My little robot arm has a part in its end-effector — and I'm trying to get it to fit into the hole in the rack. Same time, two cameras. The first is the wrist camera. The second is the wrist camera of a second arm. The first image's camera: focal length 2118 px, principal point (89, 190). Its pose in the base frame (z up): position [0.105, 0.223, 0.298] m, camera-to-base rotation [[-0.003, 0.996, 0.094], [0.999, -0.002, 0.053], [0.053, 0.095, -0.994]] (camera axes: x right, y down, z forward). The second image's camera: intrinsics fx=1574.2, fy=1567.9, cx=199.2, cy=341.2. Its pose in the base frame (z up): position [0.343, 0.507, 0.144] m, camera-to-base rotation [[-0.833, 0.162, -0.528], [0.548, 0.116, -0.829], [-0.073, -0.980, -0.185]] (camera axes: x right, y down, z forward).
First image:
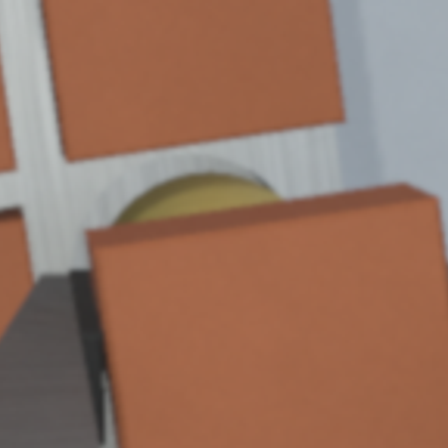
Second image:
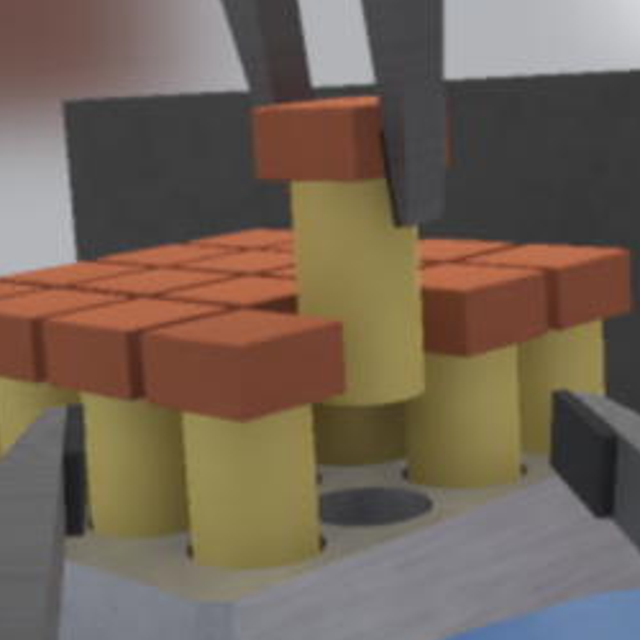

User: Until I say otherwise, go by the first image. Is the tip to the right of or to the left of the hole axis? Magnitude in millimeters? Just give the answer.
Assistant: 0.4 mm left
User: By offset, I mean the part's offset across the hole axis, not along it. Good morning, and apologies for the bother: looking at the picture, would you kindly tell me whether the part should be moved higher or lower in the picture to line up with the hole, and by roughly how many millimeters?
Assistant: Lower, by 1.3 mm
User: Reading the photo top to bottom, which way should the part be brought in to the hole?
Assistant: Toward the bottom
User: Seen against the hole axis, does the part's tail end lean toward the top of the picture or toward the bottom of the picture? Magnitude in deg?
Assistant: 0.0 deg
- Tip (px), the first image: (208, 287)
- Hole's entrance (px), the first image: (188, 269)
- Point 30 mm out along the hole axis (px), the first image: (216, 306)
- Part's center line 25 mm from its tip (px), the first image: (235, 323)
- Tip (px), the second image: (363, 391)
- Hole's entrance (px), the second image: (366, 506)
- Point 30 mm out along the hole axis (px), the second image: (359, 371)
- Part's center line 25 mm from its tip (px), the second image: (357, 276)
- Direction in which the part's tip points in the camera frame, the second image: [0.07, 0.98, 0.19]
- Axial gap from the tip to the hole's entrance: 25.3 mm
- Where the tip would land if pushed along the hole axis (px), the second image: (370, 504)
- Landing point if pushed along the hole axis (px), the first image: (185, 258)
